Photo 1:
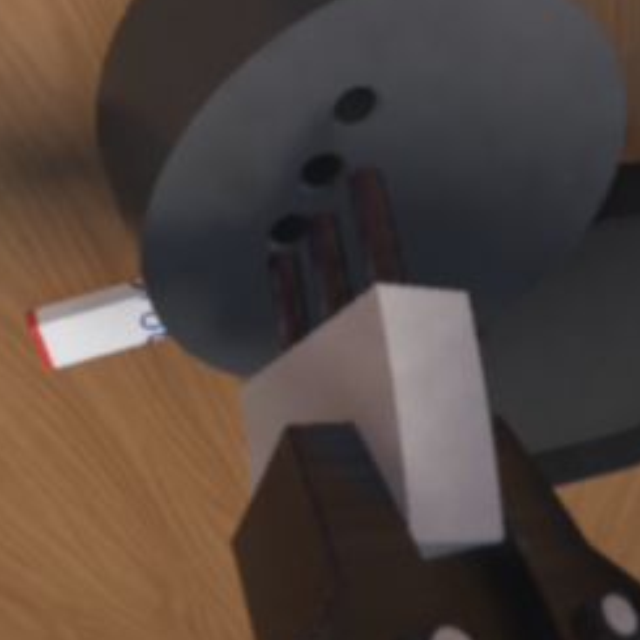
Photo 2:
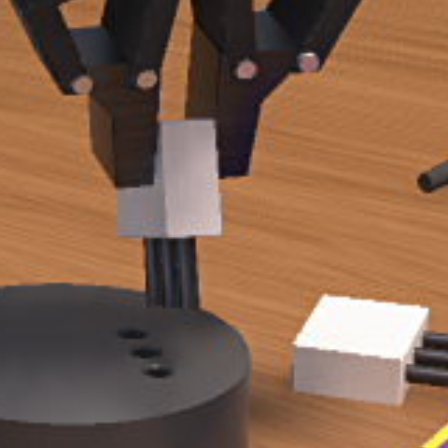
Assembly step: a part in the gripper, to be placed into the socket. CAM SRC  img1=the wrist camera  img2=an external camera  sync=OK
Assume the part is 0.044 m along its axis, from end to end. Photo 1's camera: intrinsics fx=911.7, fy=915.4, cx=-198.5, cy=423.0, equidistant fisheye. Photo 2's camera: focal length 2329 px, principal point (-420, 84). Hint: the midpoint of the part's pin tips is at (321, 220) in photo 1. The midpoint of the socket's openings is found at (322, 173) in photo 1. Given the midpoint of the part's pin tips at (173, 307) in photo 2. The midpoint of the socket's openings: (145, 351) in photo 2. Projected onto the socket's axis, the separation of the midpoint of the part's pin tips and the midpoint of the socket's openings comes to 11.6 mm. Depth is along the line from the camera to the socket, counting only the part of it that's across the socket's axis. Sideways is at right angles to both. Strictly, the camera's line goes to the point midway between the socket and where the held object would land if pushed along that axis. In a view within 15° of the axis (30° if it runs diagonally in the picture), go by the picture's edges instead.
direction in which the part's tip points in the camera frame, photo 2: [0.05, 1.00, -0.06]
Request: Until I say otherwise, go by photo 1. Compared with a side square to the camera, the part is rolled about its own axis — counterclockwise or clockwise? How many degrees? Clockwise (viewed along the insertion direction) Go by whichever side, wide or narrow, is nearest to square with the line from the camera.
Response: clockwise, 33.6 degrees
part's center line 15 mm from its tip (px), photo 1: (340, 328)
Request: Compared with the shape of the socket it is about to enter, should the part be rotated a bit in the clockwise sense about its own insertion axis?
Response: Yes
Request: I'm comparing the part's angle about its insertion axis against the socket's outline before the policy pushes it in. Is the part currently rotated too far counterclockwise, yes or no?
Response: Yes.
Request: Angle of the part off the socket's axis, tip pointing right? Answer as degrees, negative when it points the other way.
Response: 14.9
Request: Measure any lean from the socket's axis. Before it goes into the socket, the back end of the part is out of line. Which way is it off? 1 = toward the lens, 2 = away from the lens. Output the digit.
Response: 2
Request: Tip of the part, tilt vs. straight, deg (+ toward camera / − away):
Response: 12.6°
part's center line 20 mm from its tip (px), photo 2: (167, 224)
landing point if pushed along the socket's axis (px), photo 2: (172, 351)
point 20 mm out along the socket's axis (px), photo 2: (145, 274)
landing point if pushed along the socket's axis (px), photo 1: (290, 161)
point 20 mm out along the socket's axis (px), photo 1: (377, 278)
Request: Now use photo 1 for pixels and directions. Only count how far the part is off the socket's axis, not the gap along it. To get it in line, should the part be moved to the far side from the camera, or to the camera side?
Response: To the far side from the camera, 6 mm.
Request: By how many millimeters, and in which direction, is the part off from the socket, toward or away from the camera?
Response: 6 mm toward the camera
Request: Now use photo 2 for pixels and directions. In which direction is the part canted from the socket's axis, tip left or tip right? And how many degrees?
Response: right, 3.8 degrees
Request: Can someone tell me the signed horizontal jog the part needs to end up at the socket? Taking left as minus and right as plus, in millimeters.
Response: -7 mm
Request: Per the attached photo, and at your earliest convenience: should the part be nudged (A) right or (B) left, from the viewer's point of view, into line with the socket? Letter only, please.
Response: B
